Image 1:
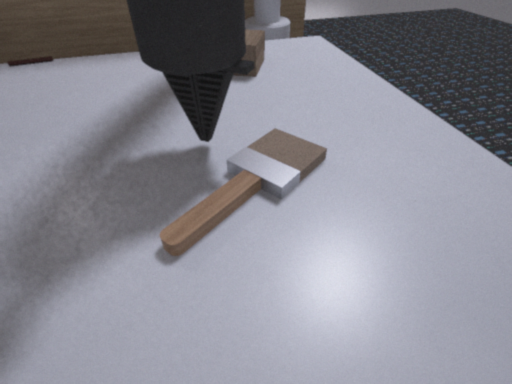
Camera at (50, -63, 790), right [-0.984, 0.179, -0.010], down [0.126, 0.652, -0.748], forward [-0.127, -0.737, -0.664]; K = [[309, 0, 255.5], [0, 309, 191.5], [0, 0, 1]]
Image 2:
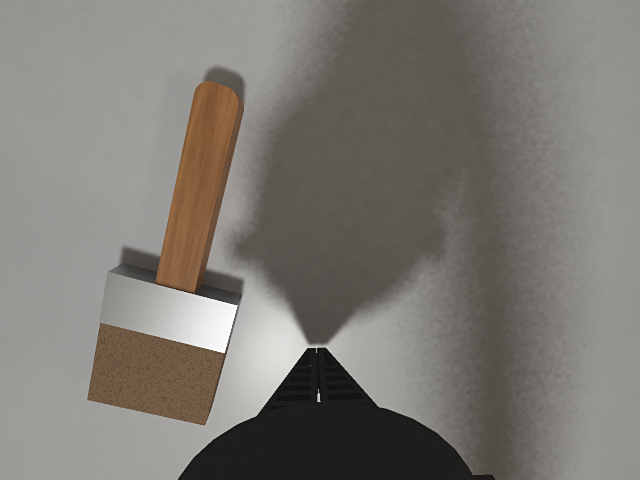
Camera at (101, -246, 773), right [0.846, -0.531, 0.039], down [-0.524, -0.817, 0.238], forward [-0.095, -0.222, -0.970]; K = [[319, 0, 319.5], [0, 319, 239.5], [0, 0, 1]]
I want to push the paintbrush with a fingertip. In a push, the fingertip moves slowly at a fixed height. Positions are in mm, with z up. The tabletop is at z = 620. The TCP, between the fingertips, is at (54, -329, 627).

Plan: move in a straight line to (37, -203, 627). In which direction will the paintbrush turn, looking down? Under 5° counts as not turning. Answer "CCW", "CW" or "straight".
CCW

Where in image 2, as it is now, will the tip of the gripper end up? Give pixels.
(126, 156)

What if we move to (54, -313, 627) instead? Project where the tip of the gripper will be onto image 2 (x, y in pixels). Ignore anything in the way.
(299, 331)
